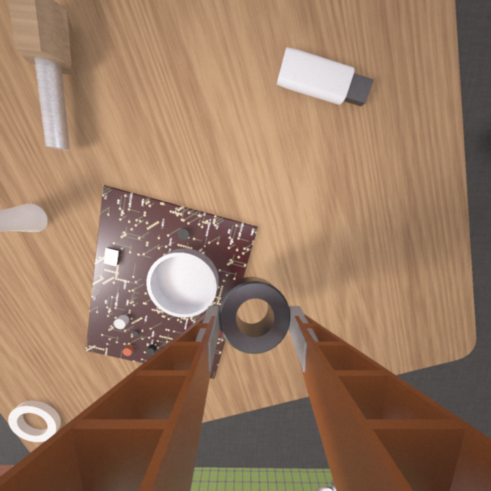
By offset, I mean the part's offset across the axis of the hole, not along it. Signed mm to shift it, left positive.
45 mm
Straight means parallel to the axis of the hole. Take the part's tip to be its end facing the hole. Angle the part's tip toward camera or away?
toward
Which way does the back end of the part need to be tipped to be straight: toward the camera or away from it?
The back end needs to be tipped away from the camera.
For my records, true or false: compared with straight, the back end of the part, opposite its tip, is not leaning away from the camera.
True
